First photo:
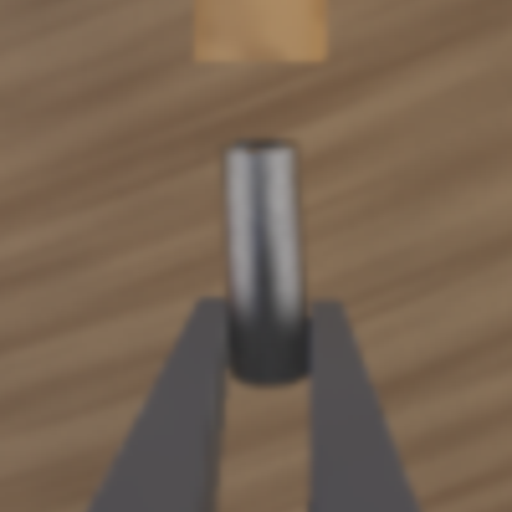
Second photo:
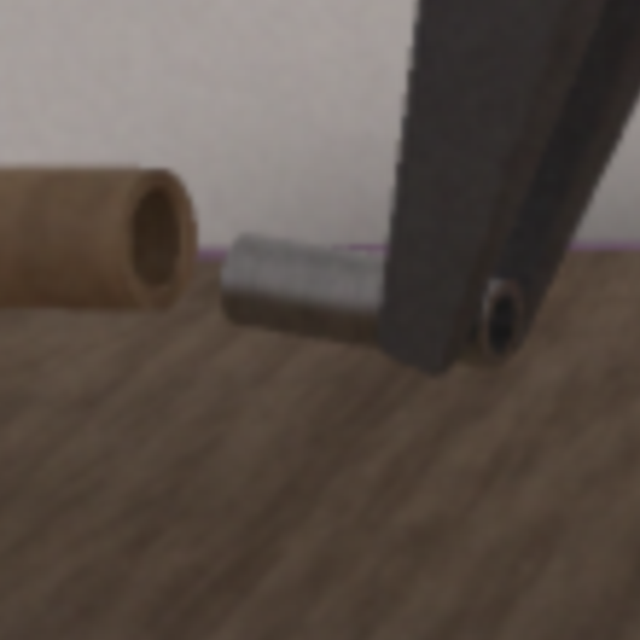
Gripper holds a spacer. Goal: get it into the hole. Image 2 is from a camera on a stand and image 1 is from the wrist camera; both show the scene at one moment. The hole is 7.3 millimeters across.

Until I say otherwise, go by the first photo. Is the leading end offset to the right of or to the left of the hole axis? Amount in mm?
Right, 0.1 mm
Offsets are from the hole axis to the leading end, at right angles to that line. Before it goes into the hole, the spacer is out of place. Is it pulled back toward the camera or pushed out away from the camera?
Pushed out
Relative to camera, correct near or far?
Near
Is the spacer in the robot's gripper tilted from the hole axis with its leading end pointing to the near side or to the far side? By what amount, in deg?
Near side, 8 deg
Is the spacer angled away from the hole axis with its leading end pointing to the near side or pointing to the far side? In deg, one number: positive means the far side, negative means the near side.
-8
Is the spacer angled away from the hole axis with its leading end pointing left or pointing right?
Left
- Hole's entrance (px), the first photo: [259, 61]
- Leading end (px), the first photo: [259, 144]
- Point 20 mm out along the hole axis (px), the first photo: [257, 291]
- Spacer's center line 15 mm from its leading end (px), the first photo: [267, 307]
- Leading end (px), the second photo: [242, 278]
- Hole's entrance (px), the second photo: [158, 239]
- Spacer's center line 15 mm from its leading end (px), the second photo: [421, 309]
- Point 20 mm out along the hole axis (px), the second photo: [388, 243]
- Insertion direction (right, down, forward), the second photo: [-0.89, -0.04, 0.46]
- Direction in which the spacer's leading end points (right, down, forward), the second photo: [-0.90, -0.17, 0.39]
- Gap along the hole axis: 7.3 mm
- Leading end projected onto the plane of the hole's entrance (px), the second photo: [160, 277]
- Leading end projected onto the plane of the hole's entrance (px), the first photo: [260, 61]
